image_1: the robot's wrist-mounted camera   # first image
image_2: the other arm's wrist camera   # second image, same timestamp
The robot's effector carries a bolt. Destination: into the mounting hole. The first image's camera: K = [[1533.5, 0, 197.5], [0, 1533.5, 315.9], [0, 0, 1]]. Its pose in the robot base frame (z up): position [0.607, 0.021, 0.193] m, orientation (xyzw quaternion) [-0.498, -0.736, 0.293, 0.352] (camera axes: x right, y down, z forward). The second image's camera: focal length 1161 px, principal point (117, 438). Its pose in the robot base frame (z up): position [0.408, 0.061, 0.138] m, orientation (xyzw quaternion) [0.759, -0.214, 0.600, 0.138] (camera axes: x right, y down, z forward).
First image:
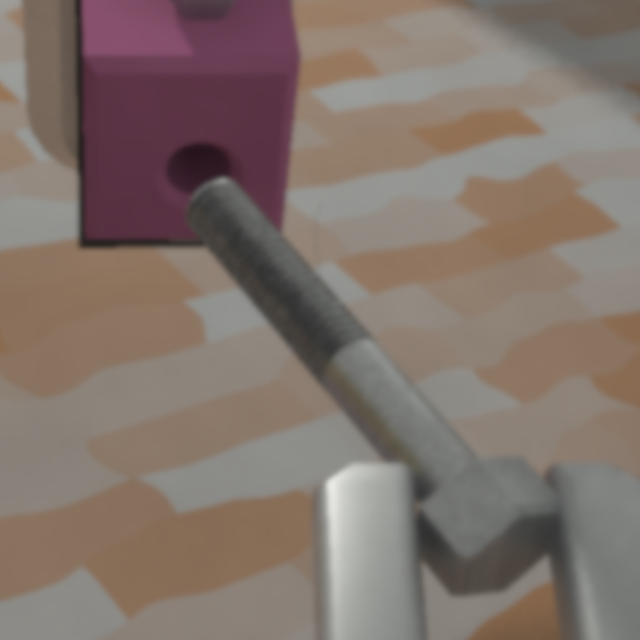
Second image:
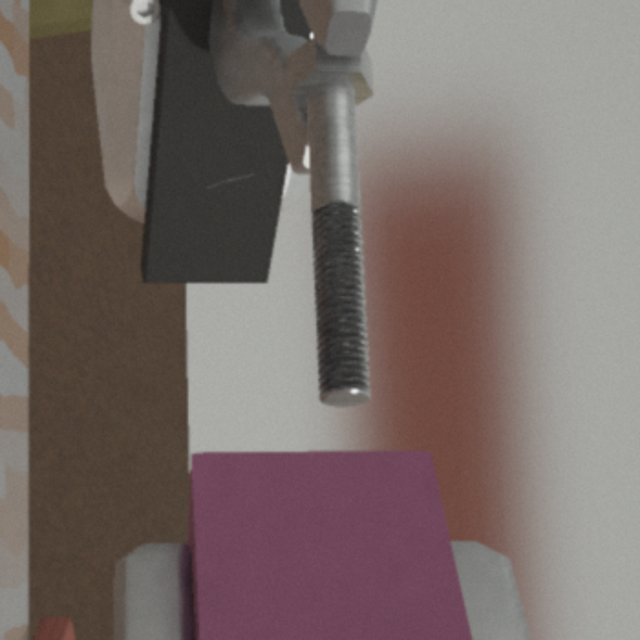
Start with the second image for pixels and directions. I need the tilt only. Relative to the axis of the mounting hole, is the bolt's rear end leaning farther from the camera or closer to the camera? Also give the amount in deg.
25 degrees closer
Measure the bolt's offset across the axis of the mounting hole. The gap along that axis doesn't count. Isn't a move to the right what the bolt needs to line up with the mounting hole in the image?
No
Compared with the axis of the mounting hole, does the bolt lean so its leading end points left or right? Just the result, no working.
left
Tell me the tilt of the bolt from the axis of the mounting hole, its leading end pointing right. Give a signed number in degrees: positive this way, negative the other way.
-5
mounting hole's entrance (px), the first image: (199, 176)
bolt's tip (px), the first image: (212, 204)
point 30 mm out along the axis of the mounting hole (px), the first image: (225, 442)
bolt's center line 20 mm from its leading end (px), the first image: (355, 372)
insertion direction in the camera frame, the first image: [-0.06, -0.70, 0.71]
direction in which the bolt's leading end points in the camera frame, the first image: [-0.48, -0.62, 0.62]
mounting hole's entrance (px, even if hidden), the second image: (279, 501)
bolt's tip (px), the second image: (344, 399)
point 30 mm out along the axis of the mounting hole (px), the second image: (255, 275)
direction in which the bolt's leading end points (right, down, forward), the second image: [-0.01, 0.96, -0.27]
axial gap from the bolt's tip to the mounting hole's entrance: 12.2 mm
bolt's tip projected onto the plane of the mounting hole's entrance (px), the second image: (361, 501)
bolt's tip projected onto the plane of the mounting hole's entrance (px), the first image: (202, 107)
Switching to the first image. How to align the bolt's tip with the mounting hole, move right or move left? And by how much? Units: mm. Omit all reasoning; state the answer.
0.8 mm left
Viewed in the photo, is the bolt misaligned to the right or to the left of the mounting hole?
Right
